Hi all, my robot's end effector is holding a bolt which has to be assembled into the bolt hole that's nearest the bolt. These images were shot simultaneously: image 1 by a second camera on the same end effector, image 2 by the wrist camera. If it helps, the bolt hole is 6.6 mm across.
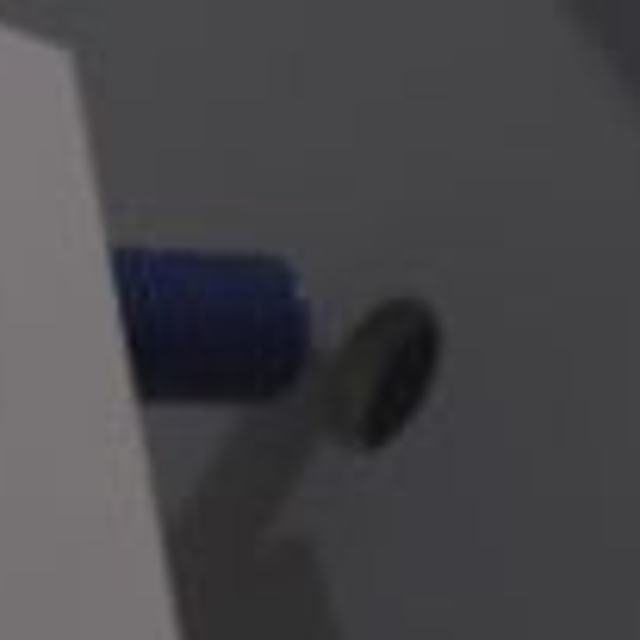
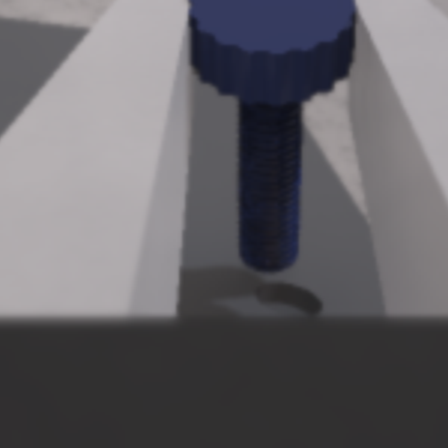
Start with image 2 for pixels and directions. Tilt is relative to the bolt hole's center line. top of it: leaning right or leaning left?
left
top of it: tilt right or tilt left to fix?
right
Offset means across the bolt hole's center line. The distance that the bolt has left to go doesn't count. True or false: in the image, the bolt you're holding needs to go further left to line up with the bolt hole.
False
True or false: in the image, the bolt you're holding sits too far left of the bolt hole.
True
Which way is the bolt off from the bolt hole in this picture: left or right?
left
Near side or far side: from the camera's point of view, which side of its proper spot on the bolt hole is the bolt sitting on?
Far side
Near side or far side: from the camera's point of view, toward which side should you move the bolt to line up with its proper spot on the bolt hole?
Near side
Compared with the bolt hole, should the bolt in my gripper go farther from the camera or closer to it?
It should go closer to the camera.
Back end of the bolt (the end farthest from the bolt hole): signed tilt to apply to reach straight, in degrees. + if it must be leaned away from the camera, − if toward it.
21°
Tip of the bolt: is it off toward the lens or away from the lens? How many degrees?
Away from the lens, 21°
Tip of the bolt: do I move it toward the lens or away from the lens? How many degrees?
Toward the lens, 21°
